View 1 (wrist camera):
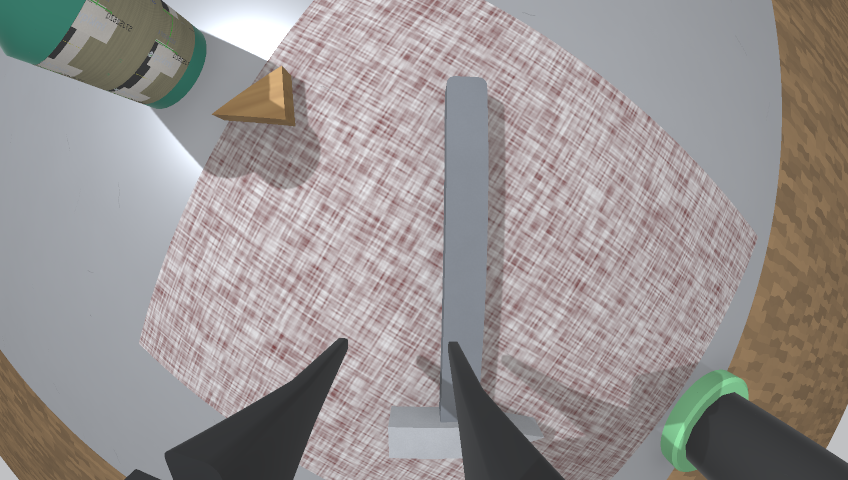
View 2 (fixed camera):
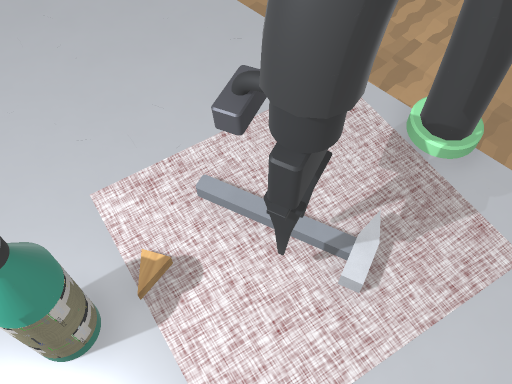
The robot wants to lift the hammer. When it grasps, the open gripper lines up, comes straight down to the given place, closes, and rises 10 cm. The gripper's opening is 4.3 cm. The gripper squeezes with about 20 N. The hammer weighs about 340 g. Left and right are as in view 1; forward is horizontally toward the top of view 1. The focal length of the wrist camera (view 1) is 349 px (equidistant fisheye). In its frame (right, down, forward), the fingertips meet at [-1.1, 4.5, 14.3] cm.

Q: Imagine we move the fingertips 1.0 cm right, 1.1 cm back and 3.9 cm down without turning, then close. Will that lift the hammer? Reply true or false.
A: false
